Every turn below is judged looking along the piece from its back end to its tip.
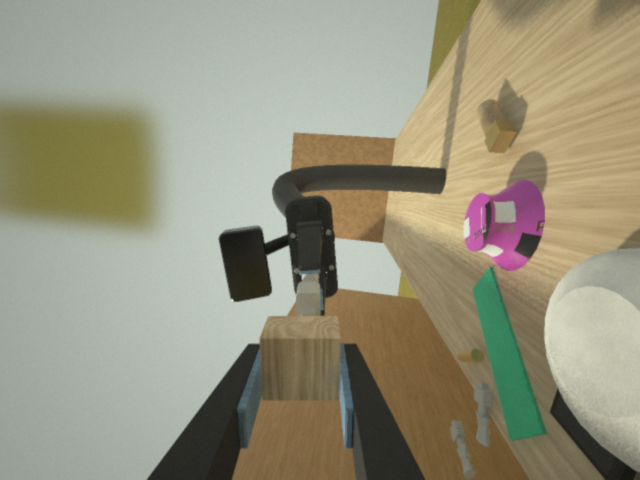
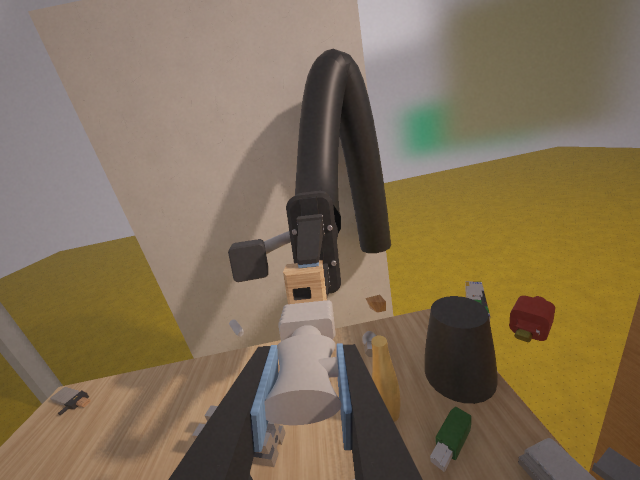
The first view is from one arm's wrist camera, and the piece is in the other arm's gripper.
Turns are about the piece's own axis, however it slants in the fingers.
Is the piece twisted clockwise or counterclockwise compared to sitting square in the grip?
Counterclockwise
